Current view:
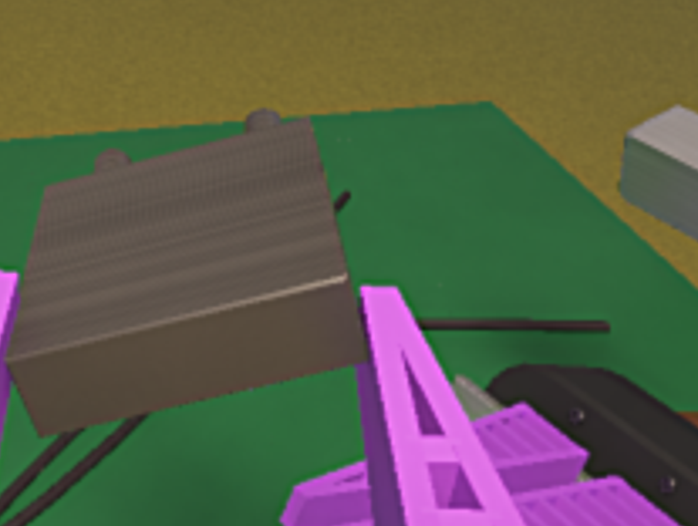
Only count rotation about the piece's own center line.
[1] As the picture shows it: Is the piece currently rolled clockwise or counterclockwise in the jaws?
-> counterclockwise
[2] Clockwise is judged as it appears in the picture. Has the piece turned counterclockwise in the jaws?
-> yes
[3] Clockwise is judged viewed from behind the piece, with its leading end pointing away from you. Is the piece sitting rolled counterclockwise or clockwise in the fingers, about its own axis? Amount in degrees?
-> 18.5° counterclockwise
